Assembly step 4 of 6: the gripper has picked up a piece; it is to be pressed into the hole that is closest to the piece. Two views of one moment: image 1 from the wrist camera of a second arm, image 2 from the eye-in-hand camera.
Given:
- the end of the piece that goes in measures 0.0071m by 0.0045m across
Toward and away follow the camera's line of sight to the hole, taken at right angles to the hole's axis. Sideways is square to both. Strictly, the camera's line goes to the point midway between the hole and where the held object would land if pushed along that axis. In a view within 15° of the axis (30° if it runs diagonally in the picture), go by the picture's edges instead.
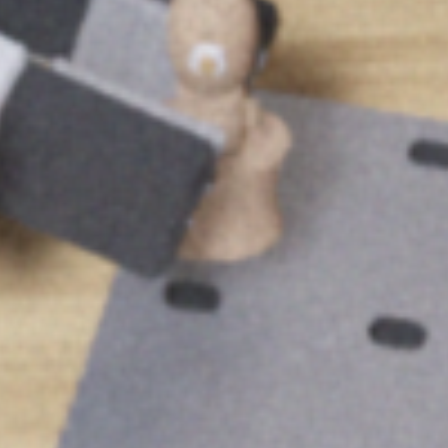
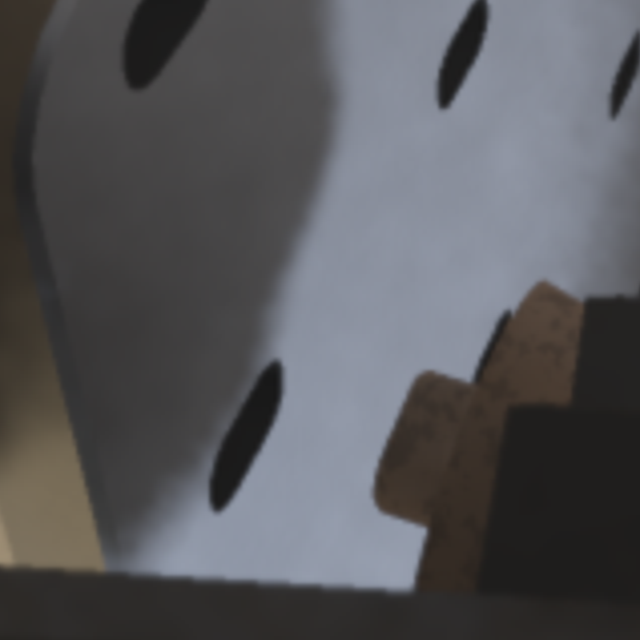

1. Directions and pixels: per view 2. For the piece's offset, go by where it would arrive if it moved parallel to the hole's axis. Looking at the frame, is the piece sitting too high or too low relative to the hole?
Too high

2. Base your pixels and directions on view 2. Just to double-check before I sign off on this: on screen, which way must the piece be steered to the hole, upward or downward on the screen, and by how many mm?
Downward, 2.2 mm

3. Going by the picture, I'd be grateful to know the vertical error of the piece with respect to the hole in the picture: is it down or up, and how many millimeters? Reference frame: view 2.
Up, 2.2 mm
